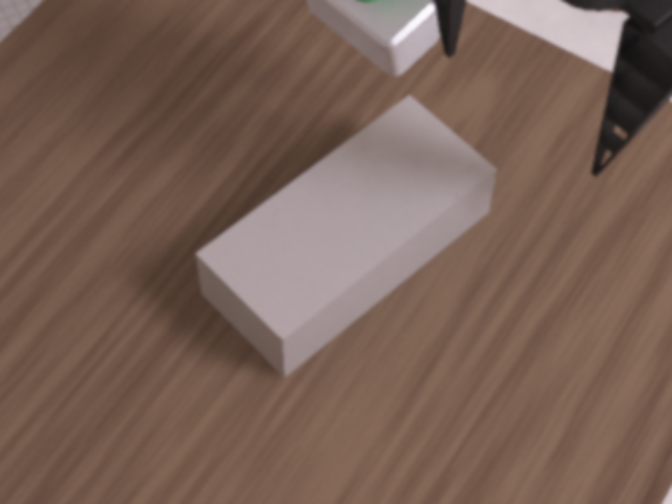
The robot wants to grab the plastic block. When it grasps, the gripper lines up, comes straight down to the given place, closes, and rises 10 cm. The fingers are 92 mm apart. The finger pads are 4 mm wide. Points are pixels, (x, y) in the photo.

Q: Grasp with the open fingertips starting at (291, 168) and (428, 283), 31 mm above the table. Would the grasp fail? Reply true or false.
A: false
